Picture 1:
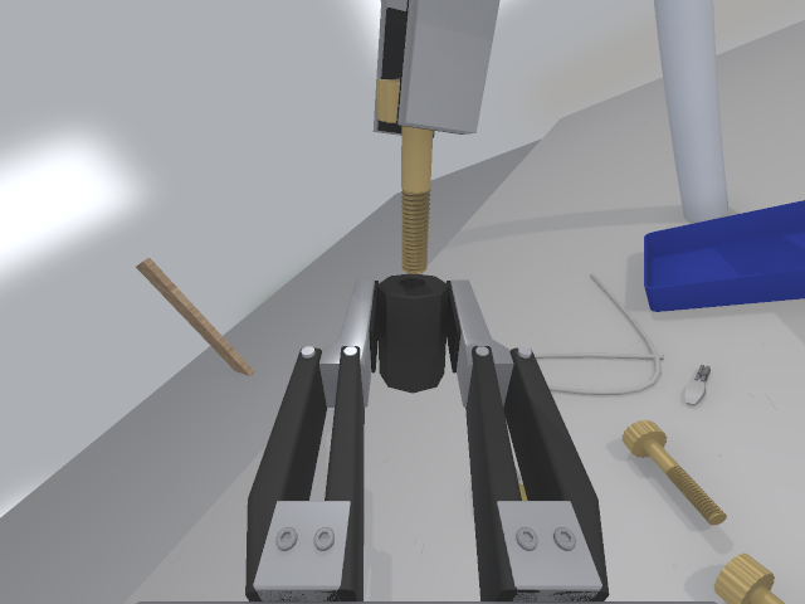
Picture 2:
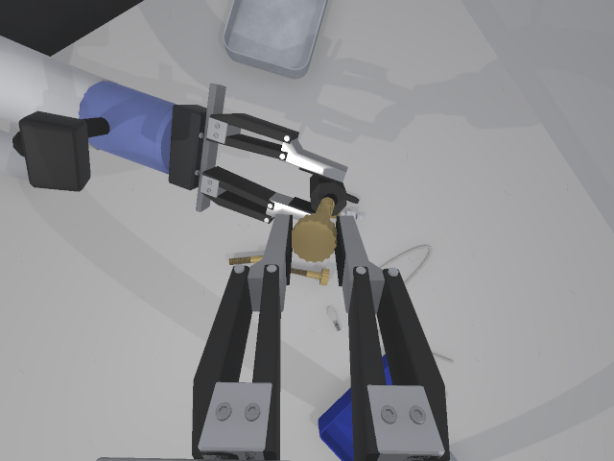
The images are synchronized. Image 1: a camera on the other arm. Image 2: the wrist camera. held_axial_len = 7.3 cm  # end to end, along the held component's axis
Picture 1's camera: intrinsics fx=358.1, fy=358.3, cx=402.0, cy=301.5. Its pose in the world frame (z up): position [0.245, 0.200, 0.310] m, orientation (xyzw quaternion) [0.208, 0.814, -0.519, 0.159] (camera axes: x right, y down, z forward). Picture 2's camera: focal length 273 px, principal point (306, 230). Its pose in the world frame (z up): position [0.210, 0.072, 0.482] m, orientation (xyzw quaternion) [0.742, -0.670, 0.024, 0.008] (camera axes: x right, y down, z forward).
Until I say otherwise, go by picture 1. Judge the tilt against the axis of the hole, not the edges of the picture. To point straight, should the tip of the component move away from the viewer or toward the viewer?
toward
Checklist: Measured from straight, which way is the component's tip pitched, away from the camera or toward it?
The tip is pitched 11° away from the camera.
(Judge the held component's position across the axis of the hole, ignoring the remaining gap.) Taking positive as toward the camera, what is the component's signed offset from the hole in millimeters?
+2.8 mm
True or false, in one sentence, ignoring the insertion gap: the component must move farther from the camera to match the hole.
True, it must move farther from the camera.
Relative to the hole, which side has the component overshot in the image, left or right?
Right
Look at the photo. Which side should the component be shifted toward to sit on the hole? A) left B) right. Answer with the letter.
A
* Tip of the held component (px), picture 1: (414, 268)
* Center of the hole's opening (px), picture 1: (412, 282)
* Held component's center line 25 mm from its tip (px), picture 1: (415, 215)
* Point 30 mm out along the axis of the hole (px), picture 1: (412, 218)
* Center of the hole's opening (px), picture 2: (330, 200)
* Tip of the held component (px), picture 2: (327, 203)
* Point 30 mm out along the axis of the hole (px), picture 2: (333, 214)
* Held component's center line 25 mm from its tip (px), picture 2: (323, 214)
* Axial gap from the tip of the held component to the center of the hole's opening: 7.9 mm
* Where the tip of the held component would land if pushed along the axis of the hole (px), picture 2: (327, 200)
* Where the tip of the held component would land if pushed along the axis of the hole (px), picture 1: (414, 284)
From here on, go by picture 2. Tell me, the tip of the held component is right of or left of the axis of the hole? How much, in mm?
2.9 mm left
